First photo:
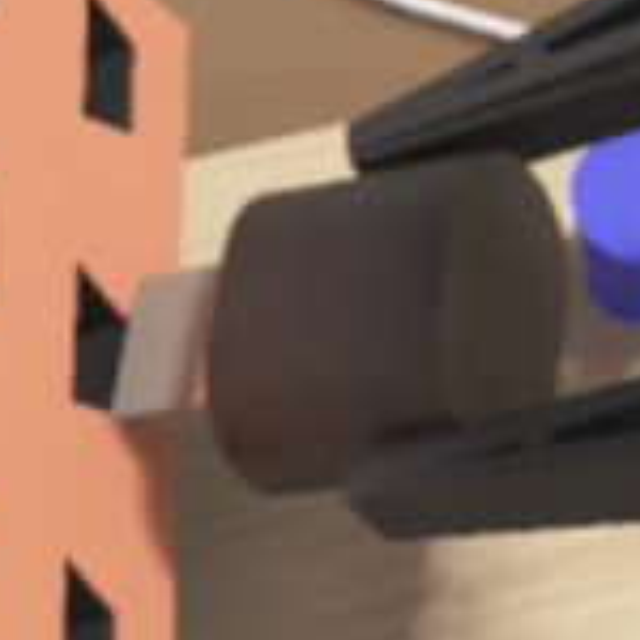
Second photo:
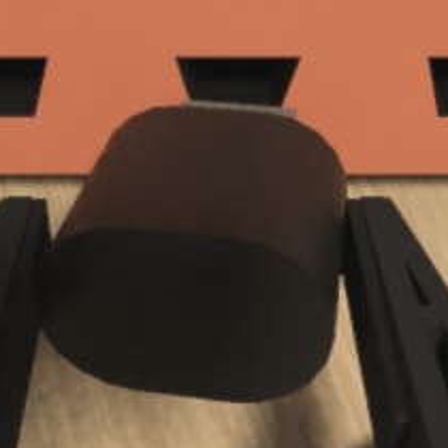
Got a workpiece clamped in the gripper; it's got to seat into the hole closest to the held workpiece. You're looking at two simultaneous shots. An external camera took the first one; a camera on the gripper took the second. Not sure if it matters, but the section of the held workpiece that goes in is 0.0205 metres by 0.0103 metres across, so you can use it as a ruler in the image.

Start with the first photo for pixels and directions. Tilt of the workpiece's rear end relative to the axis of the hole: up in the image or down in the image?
down
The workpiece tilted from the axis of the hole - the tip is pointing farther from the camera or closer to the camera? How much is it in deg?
farther, 6°
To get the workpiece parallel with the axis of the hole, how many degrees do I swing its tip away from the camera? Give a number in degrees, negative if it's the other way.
-6
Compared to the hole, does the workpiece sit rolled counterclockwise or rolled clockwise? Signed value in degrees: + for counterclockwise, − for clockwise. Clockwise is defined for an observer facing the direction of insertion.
0
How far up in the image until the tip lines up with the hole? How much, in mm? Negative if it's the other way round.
3.9
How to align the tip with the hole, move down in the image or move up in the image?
up
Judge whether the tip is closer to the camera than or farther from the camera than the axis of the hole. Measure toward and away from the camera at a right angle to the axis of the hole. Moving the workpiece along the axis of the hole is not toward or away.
farther
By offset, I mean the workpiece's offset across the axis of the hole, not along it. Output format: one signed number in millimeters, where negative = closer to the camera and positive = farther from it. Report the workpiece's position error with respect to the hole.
5.8
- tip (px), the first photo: (145, 364)
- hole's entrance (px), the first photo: (99, 349)
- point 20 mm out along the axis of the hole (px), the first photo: (226, 303)
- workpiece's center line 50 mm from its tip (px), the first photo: (469, 313)
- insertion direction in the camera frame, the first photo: [-0.82, 0.25, 0.51]
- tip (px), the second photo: (239, 128)
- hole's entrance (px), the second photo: (237, 87)
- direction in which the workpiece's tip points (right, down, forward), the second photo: [0.18, -0.56, 0.81]
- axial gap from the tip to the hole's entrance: 2.3 mm
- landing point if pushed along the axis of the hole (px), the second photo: (238, 123)
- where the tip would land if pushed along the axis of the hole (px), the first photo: (131, 369)
